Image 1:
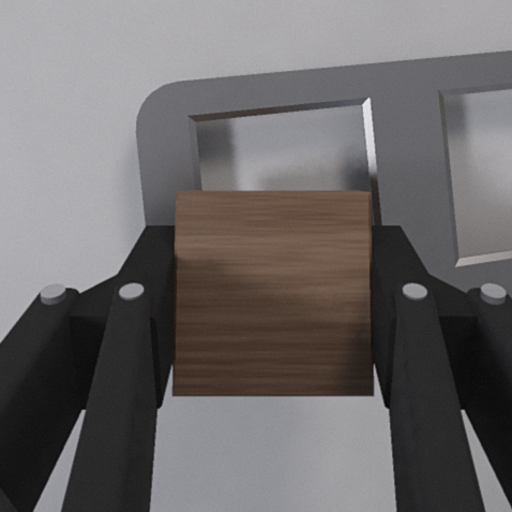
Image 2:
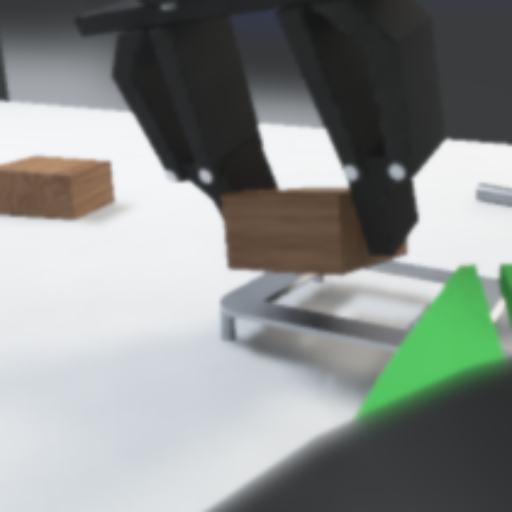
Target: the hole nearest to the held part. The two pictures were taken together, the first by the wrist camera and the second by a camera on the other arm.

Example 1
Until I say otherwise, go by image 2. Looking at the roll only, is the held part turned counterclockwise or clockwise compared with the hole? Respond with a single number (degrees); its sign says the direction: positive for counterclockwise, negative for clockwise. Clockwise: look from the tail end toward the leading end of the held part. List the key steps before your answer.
Across its leading end, its midline runs from (272,260) to (376,264)
Matched to the hole, that would run from (268,261) to (380,263)
So it's rolled about 6° clockwise
Answer: -6
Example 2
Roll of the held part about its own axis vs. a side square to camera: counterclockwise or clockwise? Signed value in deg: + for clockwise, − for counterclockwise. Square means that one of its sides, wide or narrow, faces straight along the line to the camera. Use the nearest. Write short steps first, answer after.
Across its leading end, its midline runs from (272,260) to (376,264)
Square to the camera, that would run from (258,266) to (384,259)
So it's rolled about 35° clockwise
Answer: 35
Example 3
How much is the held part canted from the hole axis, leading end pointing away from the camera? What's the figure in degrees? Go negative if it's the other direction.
-10
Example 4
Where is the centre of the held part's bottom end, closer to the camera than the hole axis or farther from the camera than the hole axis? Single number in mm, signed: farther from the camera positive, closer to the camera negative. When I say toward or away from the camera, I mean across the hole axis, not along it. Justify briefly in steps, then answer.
Image 2: leading end at (322,262), hole at (365,289)
Image 1: leading end at (273,275), hole at (290,198)
Let g be the gap along the axis, d the offset away from image 2's camera, and s the offset to the right in image 2
s ≈ -15.4 mm
In image 2 it looks 8.7 mm out along the axis: 0.93 g + 0.36 d + 0.01 s = 8.7
In image 1 it looks 8.3 mm out along the axis: 0.23 g - 0.91 d + 0.36 s = 8.3
Solving: g = 14.0 mm, d = -11.7 mm
Answer: -11.7
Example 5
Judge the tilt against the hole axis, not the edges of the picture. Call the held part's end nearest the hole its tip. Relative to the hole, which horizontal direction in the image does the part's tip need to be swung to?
Left
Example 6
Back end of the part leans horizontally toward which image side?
Left
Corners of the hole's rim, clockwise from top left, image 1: (195,122), (363,104), (380,271), (213,296)
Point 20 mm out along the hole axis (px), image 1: (304,209)
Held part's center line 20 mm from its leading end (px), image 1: (273,289)
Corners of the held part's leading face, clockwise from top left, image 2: (230,270), (307,251), (406,255), (341,276)
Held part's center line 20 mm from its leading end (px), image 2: (319,203)
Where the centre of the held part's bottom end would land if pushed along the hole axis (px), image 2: (322,300)
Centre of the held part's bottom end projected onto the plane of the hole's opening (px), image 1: (265,262)
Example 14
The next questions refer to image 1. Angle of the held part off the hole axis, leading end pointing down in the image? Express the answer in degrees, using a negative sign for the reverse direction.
6
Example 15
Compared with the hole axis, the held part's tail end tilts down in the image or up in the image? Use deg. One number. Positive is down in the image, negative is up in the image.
-6
